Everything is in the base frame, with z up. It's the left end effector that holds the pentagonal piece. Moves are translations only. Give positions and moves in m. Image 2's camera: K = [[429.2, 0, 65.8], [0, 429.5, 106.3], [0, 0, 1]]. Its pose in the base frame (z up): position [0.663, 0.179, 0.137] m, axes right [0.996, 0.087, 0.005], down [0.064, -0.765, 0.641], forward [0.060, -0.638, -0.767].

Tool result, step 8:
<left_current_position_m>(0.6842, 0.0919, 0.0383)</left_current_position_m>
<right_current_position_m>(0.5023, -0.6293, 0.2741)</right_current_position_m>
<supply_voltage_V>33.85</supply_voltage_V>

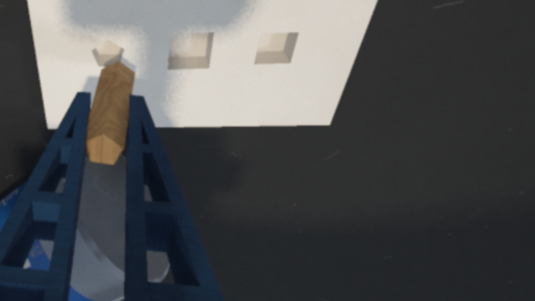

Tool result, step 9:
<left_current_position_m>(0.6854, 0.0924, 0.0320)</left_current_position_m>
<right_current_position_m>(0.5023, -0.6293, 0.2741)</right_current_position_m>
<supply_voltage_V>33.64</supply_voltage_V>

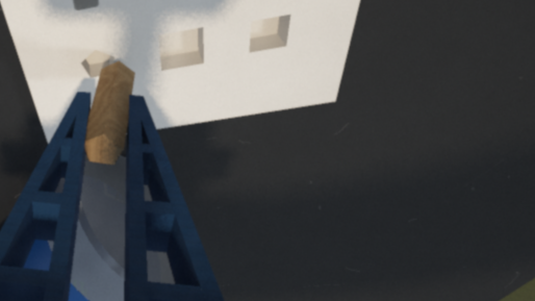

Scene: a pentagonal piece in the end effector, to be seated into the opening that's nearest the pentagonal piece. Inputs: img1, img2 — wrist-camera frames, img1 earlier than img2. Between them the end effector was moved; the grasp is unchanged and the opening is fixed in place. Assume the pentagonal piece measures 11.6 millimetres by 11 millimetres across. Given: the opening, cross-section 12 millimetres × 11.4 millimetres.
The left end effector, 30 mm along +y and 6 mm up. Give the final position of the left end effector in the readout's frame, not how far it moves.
(0.6854, 0.1224, 0.0380)
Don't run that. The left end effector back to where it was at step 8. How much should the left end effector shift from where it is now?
(-0.0012, -0.0005, 0.0063)
